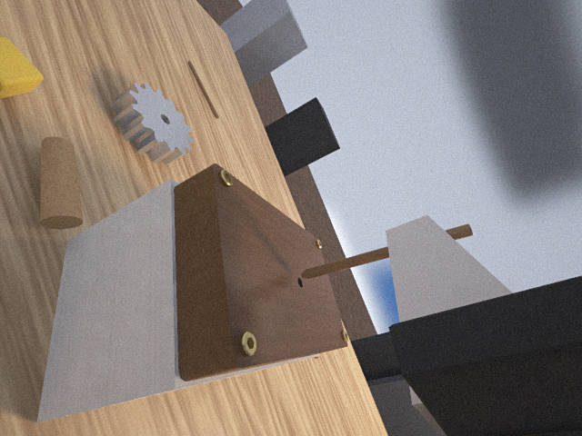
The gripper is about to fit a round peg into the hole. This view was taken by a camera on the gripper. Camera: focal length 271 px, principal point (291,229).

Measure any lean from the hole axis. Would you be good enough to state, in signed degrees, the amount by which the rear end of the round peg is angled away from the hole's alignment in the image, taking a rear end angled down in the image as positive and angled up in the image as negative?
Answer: +4°
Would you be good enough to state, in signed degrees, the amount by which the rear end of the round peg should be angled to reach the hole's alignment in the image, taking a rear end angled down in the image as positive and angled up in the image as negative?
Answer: -4°
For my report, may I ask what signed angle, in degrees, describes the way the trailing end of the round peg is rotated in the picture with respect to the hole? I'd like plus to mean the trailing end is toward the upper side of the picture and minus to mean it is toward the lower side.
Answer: -4°
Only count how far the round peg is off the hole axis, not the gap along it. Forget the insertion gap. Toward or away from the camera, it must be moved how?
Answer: Away from the camera
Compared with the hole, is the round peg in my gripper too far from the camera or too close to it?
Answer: It's too close to the camera.
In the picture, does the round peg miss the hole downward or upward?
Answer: It misses upward in the picture.
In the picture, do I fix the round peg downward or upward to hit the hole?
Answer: Fix it downward in the picture.
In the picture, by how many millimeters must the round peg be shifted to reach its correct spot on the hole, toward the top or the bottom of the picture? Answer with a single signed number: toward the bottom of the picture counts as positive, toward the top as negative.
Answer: +2.7 mm
